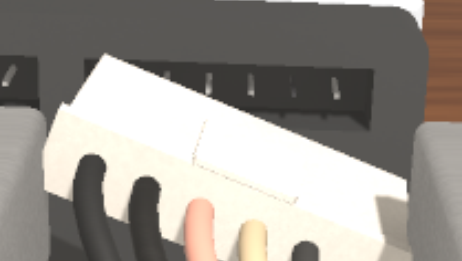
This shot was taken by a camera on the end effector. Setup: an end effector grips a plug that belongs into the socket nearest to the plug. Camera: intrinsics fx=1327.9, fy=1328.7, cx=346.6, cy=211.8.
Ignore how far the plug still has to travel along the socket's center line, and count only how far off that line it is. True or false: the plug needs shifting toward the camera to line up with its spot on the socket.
False
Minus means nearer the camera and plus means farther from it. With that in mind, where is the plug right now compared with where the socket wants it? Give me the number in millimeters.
-2 mm
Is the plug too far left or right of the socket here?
right
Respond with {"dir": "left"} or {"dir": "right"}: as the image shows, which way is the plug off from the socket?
{"dir": "right"}
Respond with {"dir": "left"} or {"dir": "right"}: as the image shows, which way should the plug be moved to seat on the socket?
{"dir": "left"}
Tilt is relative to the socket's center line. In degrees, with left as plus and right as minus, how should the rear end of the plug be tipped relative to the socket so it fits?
-5°
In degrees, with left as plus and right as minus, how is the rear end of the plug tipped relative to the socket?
+5°
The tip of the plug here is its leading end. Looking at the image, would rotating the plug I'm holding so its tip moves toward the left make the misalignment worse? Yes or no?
No
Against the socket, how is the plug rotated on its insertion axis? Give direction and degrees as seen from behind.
Clockwise 20°
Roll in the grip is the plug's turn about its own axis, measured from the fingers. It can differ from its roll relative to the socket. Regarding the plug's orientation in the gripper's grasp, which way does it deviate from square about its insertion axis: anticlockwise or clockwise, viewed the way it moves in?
Clockwise
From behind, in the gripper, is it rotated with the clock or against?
with
